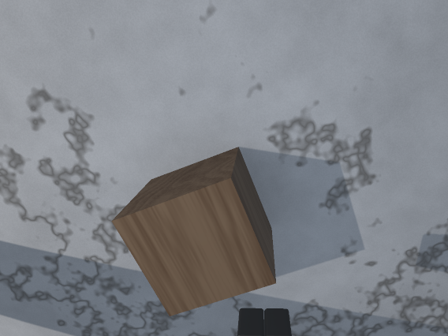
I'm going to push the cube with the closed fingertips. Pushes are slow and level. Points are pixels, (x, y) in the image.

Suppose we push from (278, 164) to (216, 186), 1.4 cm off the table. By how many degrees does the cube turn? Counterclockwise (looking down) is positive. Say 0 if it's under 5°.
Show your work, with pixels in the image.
In the image, it goes mostly left.
The center of mass is at (206, 225). Projected to the push's height, it's at (210, 212).
The push's line passes above the center of mass.
Pushing left, above the center of mass, turns it counterclockwise.
Answer: 25
